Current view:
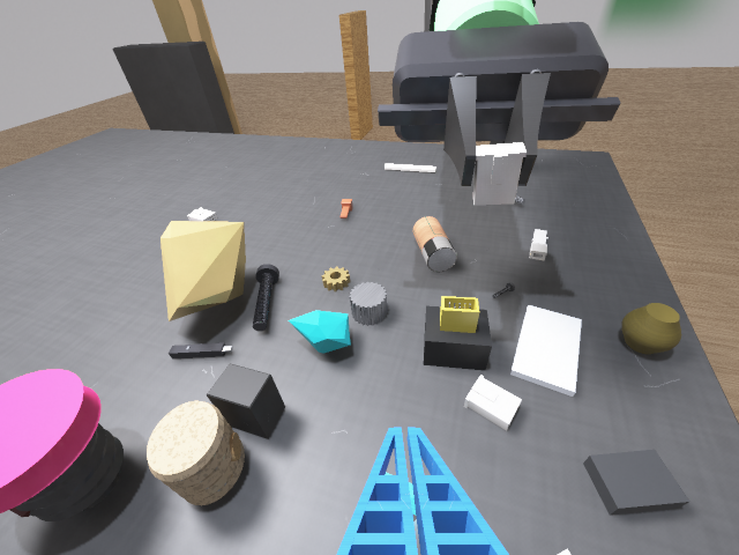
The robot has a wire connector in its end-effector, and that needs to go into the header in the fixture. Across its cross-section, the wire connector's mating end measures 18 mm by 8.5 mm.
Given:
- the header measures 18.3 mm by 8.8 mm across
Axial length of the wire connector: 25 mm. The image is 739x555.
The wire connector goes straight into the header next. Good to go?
No. Tilt the wire connector's top 2.7° right and 6.2° farther from the camera, pivoting on its bottom. Shift the wire connector 7.5 mm left and 6.0 mm closer to the camera. Then guide it straight in.
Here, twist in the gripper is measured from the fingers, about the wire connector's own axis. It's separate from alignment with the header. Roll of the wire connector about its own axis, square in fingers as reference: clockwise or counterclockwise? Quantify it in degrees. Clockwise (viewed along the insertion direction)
0.2° counterclockwise
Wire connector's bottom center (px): [493, 199]
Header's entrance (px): [460, 303]
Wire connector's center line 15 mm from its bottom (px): [496, 170]
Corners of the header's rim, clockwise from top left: [444, 297], [475, 299], [476, 309], [444, 307]
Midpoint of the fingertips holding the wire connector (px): [497, 172]
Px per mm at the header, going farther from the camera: 1.2
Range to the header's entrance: 20.7 cm
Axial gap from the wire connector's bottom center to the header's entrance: 65.3 mm
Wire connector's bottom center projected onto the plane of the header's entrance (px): [474, 298]
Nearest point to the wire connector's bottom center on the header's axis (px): [475, 204]
